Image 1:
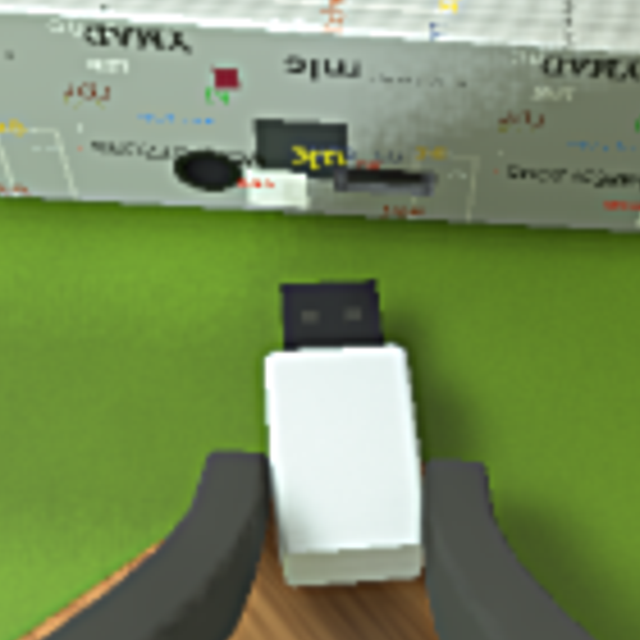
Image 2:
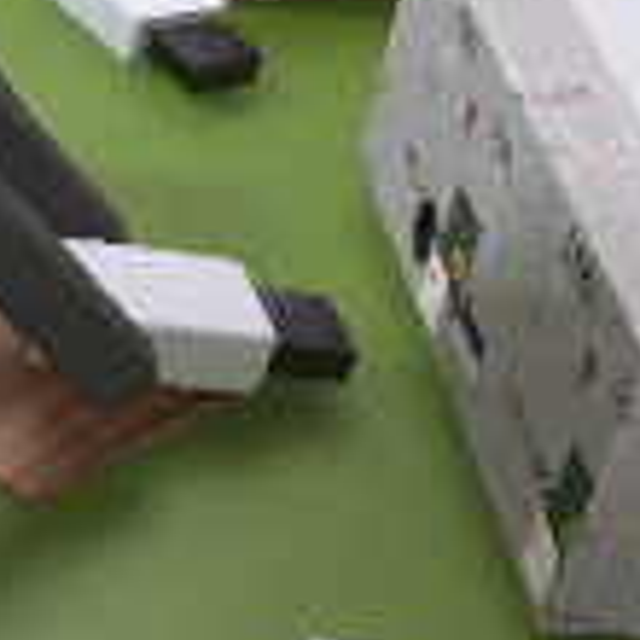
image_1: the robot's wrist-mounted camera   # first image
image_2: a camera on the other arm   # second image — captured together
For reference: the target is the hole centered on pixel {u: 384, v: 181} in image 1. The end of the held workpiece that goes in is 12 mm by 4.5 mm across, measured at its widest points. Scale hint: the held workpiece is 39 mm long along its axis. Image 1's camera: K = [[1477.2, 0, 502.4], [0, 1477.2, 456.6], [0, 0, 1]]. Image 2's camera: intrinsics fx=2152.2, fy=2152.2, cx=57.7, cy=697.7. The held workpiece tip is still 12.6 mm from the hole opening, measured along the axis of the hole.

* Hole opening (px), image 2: (465, 333)
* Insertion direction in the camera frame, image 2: [0.98, 0.04, 0.17]
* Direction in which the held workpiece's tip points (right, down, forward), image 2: [0.93, 0.06, 0.36]
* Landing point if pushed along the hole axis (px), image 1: (333, 207)
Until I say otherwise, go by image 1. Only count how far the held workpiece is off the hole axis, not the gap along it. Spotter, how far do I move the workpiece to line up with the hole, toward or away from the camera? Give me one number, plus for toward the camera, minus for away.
+6 mm
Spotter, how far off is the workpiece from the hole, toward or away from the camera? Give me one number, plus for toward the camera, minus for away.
-6 mm
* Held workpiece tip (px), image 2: (337, 339)
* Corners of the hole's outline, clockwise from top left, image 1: (333, 166), (436, 172), (434, 196), (333, 190)
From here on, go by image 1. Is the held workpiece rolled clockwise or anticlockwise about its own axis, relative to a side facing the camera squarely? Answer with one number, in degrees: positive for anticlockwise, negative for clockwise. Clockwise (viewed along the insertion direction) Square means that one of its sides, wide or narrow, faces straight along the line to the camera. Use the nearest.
-3
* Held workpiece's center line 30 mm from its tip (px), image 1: (347, 494)
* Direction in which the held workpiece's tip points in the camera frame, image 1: [-0.14, -0.83, 0.54]
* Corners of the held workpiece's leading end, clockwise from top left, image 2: (329, 295), (360, 354), (346, 385), (316, 325)
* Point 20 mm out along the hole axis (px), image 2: (299, 322)
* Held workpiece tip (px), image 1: (328, 292)
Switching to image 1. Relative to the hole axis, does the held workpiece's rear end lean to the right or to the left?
Right
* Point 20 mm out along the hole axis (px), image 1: (378, 319)
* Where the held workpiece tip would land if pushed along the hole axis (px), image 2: (438, 346)
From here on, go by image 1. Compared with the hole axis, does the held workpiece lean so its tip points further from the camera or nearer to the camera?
Further
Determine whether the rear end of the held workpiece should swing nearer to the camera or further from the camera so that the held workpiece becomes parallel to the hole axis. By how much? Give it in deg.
Further, 9 degrees
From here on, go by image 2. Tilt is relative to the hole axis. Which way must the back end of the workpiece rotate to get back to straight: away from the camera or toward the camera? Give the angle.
Away from the camera, 11°
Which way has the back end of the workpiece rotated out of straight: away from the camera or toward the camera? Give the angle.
Toward the camera, 11°
